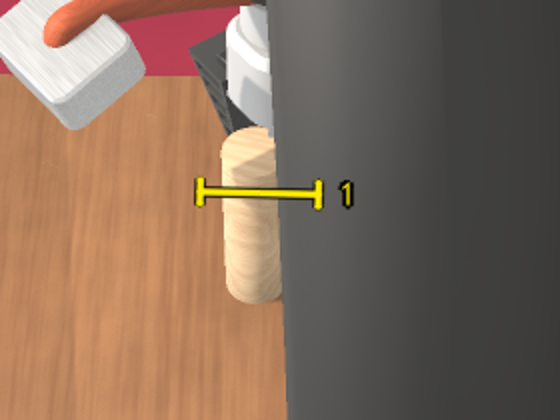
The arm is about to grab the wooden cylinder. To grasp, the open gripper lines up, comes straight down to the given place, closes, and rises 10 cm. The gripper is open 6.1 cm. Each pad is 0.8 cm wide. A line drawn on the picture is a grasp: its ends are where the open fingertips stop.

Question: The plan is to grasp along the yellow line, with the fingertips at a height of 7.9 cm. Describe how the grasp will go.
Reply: It's held firmly, and lifts cleanly.
